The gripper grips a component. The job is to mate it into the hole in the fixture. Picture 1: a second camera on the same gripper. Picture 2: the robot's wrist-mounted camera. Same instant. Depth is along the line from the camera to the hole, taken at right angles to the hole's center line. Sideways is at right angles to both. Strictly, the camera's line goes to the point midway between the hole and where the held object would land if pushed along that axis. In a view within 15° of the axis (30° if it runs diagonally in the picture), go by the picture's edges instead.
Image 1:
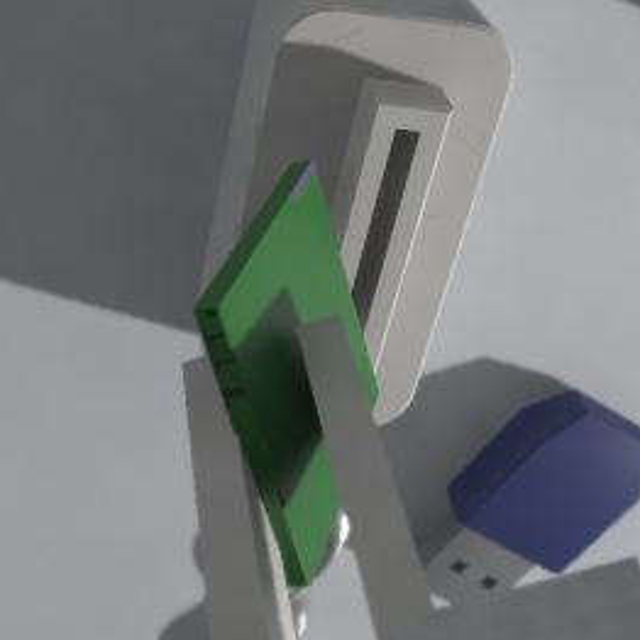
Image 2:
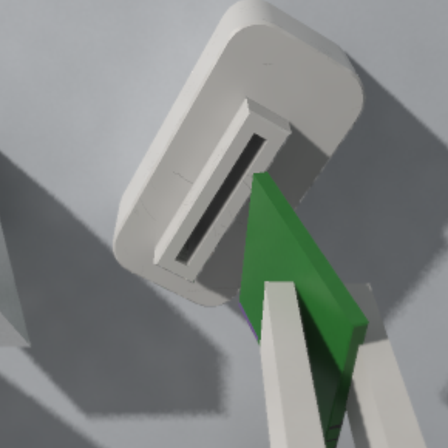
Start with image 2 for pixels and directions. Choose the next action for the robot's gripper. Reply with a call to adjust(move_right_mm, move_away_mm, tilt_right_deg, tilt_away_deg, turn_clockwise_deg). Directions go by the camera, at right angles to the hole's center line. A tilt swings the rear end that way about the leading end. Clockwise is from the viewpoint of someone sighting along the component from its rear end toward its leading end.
adjust(-4.4, -2.9, -16, -12, 28)
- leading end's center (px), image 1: (336, 281)
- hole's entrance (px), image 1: (376, 246)
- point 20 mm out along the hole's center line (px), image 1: (417, 350)
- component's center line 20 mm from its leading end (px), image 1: (289, 379)
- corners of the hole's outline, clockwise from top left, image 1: (395, 128), (421, 131), (358, 352), (335, 349)
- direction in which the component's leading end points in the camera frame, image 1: [0.35, -0.47, 0.81]
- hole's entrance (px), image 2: (219, 202)
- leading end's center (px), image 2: (251, 242)
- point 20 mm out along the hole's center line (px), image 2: (222, 265)
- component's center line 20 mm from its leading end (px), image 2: (304, 332)
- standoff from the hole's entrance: 0.0084 m
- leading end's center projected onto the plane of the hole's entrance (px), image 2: (248, 217)
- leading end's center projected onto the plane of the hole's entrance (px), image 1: (323, 241)
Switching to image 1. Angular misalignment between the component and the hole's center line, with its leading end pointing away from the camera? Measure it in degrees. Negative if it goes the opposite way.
11
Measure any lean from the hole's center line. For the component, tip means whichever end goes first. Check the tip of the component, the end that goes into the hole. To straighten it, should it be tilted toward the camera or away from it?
Toward the camera
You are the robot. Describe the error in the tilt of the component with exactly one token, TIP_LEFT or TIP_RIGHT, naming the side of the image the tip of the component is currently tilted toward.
TIP_RIGHT
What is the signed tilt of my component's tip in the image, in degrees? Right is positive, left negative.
17°
